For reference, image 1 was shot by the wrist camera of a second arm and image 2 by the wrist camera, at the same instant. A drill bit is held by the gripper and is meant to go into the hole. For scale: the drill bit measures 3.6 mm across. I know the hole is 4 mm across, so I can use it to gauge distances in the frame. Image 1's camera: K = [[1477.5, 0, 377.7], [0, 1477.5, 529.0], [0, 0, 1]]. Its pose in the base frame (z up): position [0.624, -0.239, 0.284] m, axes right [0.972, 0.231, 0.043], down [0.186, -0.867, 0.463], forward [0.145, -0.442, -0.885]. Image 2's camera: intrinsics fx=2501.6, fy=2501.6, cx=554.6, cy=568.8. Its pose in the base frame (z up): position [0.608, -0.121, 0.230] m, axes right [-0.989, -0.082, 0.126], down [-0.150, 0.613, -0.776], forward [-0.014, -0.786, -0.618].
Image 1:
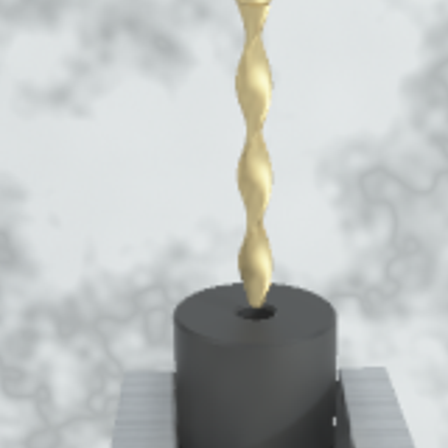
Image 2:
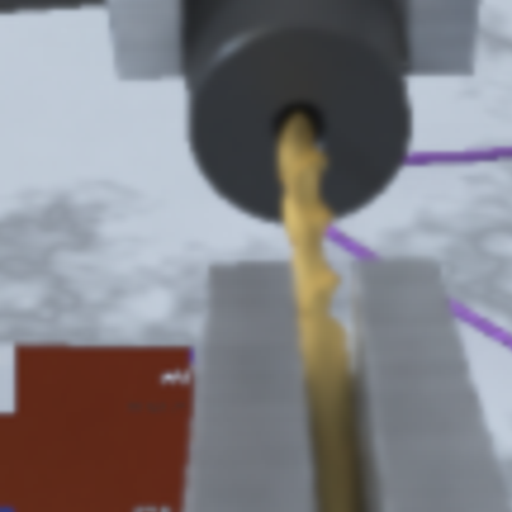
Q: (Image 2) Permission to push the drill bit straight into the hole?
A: Yes. It's lined up and straight, so guide it straight in.
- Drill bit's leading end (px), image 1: [255, 300]
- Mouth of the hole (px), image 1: [255, 311]
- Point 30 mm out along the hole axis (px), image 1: [253, 15]
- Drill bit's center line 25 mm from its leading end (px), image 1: [253, 56]
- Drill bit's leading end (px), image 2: [301, 135]
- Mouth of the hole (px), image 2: [300, 128]
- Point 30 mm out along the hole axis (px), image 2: [319, 327]
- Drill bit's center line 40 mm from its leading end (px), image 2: [328, 416]
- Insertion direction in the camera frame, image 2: [-0.12, -0.59, 0.80]
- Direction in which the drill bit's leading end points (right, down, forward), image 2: [-0.12, -0.59, 0.80]
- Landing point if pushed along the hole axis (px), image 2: [300, 128]
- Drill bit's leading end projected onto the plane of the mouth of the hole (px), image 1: [255, 311]
